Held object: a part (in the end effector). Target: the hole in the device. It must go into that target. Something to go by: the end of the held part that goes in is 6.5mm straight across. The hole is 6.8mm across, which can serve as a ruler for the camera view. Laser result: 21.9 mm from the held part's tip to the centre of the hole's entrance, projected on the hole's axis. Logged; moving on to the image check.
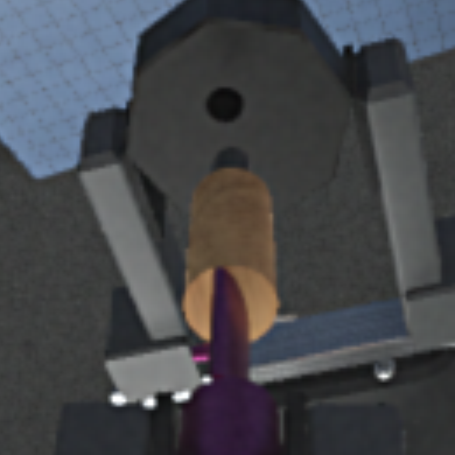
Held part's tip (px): (231,165)
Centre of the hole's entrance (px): (224,105)
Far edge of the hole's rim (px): (224,122)
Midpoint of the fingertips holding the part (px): (229,453)
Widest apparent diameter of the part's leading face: 39 px
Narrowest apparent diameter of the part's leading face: 36 px
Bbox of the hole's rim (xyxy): [206, 88, 243, 122]
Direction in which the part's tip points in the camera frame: [0.02, -0.60, 0.80]
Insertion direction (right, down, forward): [0.02, -0.69, 0.72]
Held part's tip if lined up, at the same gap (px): (223,167)
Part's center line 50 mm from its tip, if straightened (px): (229,359)
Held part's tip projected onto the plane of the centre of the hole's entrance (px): (232,102)
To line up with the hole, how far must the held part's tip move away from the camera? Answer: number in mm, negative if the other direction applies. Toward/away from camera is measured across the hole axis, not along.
+0.5
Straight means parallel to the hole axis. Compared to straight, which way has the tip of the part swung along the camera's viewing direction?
Away from the camera
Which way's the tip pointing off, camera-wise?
Away from the camera.
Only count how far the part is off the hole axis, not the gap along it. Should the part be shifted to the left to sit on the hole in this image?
Yes
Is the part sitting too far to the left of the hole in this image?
No
